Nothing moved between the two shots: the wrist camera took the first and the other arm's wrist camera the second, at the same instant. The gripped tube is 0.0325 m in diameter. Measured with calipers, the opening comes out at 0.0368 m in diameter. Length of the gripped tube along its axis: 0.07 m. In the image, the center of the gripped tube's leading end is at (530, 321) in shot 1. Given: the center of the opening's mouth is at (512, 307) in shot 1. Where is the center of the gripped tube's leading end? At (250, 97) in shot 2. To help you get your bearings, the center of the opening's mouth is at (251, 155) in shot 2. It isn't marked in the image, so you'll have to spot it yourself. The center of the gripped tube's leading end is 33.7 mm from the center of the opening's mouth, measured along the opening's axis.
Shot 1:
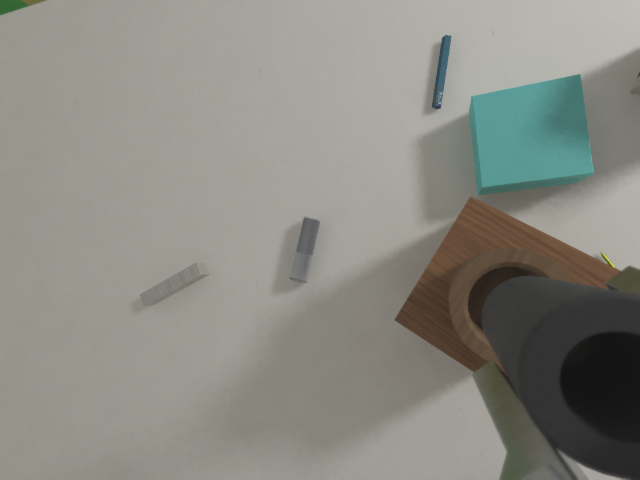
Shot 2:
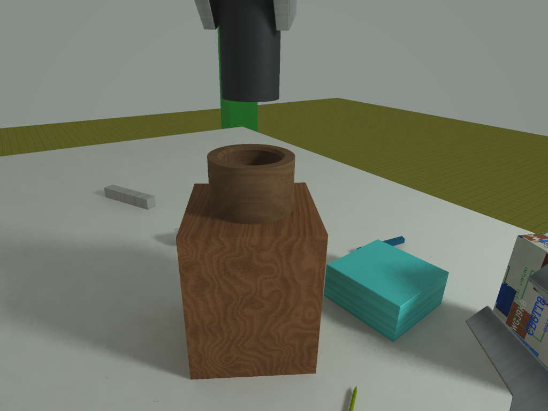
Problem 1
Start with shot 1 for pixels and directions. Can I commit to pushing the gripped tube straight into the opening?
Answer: Yes. It's lined up and straight, so slide it straight in.
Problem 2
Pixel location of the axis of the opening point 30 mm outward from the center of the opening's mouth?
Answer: (527, 317)
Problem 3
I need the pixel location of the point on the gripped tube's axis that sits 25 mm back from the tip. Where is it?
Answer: (550, 335)
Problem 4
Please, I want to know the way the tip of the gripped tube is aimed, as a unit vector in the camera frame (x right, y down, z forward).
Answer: [0.32, 0.05, 0.94]
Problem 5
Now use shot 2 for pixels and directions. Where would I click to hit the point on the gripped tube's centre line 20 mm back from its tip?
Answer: (250, 59)
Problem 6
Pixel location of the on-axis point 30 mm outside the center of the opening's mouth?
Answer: (251, 104)
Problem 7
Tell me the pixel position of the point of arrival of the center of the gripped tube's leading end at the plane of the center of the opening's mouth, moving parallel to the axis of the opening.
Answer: (251, 155)
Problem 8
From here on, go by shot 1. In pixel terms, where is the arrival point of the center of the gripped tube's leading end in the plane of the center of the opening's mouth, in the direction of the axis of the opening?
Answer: (513, 308)
